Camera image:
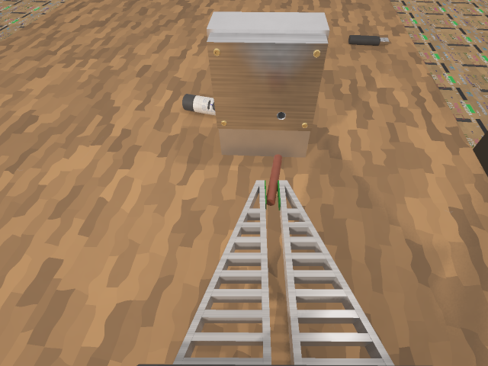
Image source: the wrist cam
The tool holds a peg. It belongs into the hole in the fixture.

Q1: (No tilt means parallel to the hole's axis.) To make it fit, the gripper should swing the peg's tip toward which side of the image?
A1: Left
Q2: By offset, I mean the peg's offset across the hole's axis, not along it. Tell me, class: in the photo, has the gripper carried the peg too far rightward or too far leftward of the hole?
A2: It has carried it too far leftward.
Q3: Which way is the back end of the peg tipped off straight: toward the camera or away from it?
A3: The back end is tipped toward the camera.
